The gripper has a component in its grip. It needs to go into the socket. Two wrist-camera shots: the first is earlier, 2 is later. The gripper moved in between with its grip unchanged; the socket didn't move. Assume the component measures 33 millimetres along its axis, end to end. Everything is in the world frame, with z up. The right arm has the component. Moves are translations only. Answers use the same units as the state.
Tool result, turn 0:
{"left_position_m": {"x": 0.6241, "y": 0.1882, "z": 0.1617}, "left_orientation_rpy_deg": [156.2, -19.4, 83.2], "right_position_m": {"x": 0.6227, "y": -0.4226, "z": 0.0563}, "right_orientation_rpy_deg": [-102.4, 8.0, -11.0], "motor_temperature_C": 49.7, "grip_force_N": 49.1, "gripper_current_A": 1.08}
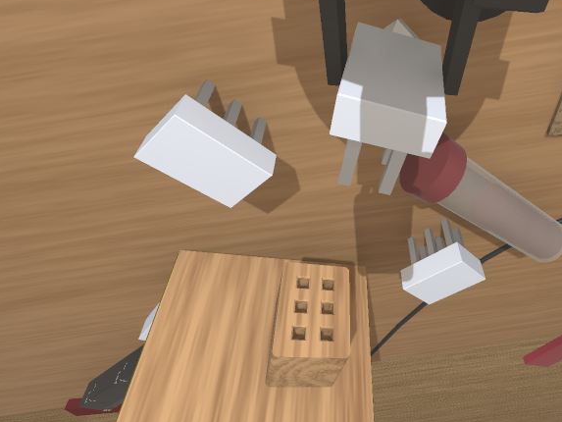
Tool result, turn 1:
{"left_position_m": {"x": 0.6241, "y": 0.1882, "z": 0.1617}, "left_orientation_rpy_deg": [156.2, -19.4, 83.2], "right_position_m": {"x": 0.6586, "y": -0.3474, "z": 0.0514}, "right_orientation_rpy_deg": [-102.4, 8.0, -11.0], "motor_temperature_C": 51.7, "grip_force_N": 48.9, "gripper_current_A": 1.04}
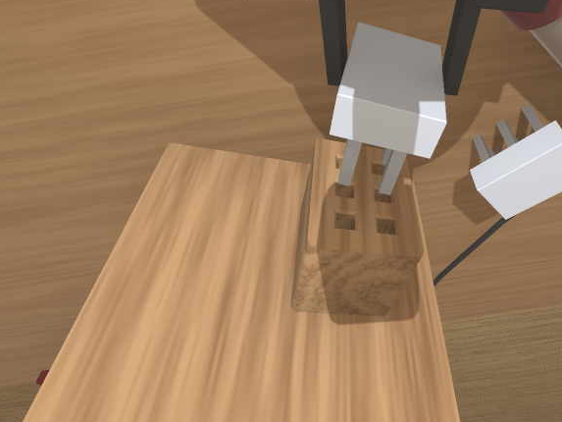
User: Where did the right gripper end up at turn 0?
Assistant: {"x": 0.6227, "y": -0.4226, "z": 0.0563}

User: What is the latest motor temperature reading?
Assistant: 51.7 C
